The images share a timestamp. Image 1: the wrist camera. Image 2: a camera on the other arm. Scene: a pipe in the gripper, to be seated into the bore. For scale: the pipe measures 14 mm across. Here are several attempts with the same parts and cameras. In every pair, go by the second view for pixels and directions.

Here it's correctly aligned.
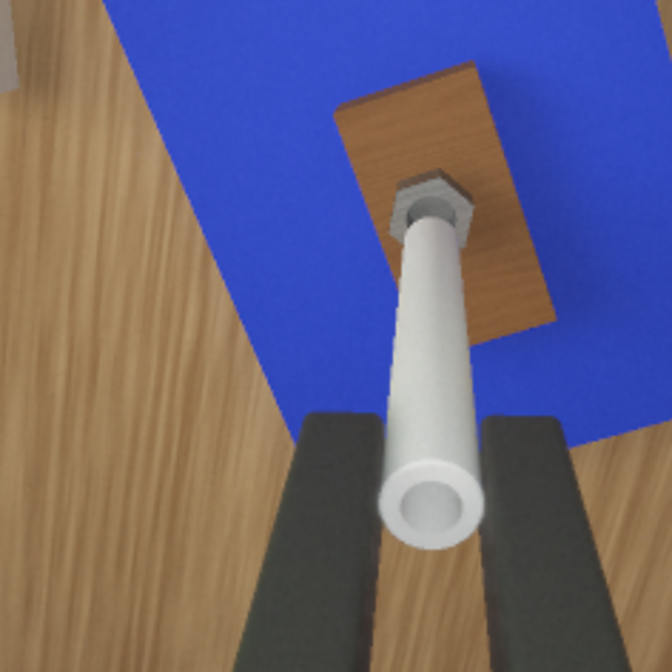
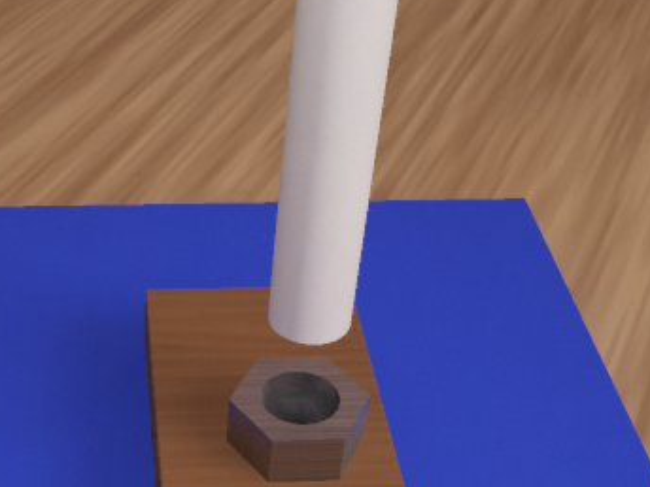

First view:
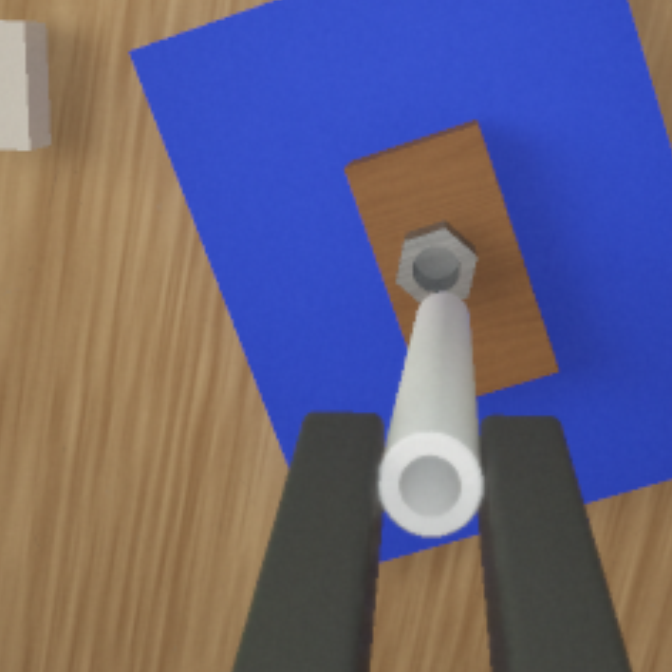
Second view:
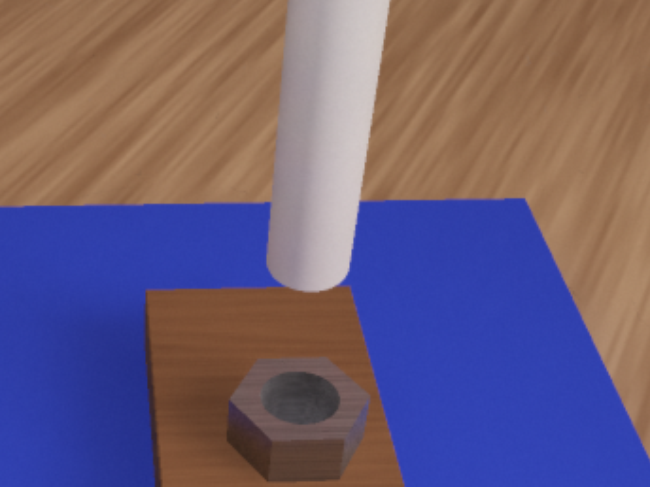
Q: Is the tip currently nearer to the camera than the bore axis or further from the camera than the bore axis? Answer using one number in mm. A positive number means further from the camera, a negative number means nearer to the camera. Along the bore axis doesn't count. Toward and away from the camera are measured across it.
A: 5.8

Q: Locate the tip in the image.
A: x=307, y=262

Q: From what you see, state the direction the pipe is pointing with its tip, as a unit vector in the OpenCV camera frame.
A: [-0.01, 0.62, 0.78]

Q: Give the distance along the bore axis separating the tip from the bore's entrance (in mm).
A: 25.1 mm
